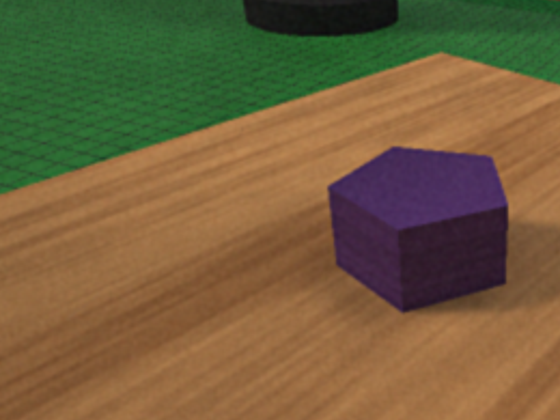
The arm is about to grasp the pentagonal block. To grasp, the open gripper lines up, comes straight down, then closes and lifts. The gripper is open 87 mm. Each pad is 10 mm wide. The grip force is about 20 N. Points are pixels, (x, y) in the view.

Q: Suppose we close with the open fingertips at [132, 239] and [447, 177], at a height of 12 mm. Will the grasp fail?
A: Yes
